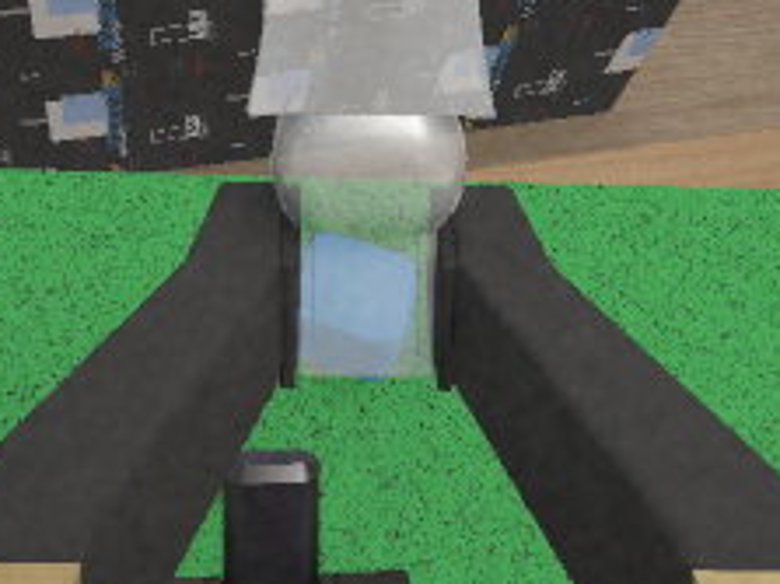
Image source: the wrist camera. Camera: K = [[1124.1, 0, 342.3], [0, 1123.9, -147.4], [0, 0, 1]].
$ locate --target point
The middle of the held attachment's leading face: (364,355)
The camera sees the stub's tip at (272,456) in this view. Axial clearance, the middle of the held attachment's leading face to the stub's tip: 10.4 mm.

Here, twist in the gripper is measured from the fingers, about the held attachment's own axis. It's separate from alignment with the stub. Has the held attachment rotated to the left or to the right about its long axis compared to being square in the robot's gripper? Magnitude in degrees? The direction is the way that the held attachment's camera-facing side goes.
0°
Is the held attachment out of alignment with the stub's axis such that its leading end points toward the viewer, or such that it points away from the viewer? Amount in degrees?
3° toward
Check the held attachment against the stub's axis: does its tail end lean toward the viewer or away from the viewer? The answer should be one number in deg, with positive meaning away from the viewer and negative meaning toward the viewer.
3
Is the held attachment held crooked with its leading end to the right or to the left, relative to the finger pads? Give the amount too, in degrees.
0°
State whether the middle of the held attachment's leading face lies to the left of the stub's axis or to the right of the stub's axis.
right
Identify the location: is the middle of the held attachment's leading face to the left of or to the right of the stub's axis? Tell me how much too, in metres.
0.0103 m right
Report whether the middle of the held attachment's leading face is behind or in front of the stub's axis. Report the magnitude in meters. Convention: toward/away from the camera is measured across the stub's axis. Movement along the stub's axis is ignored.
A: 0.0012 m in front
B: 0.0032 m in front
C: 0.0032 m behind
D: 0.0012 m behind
C
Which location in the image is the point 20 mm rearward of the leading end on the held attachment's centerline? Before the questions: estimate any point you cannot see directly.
(367,185)
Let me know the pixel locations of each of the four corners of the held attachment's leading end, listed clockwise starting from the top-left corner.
(299,333), (428,334), (435,379), (296,377)
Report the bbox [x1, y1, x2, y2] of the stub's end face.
[234, 448, 309, 465]
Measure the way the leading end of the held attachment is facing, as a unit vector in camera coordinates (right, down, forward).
[-0.01, 0.99, 0.10]
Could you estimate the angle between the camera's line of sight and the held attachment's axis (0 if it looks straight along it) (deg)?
60
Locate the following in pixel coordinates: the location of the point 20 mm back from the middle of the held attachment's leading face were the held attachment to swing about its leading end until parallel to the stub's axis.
(368,189)
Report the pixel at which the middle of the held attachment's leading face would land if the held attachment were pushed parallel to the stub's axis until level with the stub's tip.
(363,438)
